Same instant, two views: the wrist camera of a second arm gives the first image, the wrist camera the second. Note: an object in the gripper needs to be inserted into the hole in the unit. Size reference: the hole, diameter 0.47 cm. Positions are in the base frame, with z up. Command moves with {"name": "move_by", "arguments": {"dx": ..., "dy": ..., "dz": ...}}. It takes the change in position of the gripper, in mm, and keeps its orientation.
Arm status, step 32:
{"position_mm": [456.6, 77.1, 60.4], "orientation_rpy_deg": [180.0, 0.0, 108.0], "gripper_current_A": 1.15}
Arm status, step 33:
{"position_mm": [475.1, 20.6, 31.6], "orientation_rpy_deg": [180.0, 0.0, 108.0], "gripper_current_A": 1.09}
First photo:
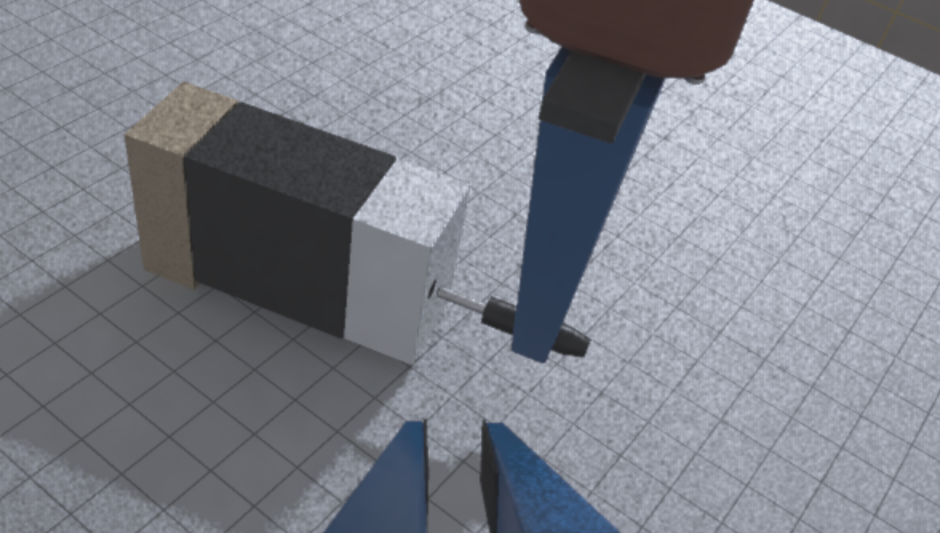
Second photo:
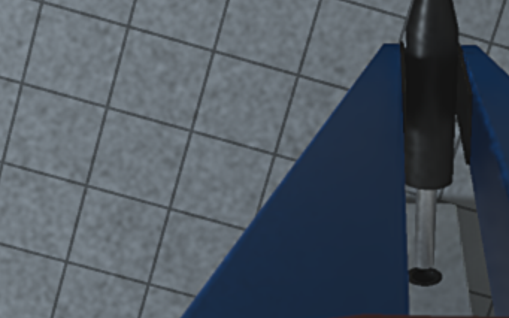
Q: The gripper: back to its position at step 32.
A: {"name": "move_by", "arguments": {"dx": -18.5, "dy": 56.5, "dz": 28.8}}
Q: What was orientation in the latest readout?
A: [180.0, 0.0, 108.0]
